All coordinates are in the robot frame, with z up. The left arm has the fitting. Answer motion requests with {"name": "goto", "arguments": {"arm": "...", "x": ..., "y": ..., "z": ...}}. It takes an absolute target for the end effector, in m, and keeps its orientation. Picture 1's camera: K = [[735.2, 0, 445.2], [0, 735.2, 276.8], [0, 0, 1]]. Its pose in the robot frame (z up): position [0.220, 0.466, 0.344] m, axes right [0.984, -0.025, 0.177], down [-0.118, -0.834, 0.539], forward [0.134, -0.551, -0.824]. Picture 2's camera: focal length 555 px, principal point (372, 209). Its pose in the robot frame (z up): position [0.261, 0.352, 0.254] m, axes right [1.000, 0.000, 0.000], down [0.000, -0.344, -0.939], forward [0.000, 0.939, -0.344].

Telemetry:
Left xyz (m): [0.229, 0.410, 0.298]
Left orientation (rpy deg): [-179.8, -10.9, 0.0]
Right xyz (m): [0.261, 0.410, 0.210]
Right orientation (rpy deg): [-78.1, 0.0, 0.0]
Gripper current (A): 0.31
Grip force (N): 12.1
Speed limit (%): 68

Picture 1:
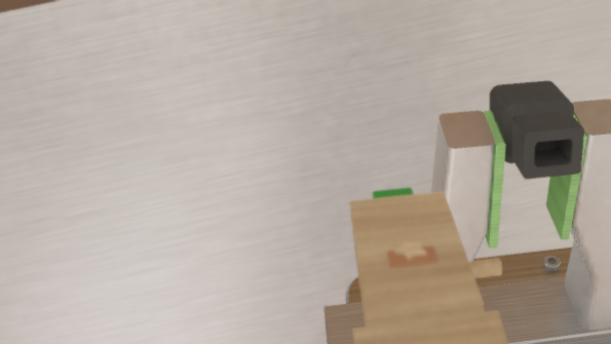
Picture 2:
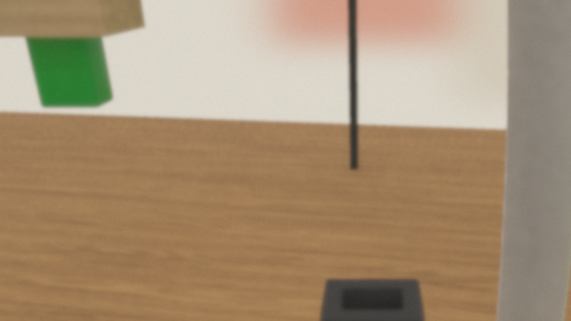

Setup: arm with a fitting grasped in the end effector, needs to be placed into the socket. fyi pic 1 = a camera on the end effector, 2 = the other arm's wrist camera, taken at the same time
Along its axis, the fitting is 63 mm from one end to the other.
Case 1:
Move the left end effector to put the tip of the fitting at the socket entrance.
{"name": "goto", "arguments": {"arm": "left", "x": 0.261, "y": 0.405, "z": 0.277}}
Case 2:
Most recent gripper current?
0.31 A
